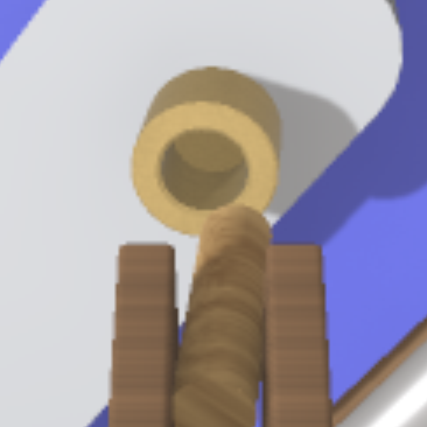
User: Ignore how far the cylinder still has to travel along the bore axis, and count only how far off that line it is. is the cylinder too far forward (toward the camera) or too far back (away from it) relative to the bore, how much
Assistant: too far back, 1.8 mm
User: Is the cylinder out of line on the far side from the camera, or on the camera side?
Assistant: On the far side from the camera, 1.8 mm.
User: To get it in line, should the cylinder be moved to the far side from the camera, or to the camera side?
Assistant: To the camera side, 1.8 mm.
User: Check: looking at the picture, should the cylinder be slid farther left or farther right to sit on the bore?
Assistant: Farther left
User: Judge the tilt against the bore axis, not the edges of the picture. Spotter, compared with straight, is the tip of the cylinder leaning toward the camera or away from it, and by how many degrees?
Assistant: Toward the camera, 4°
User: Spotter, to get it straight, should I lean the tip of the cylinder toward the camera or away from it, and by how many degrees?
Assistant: Away from the camera, 4°
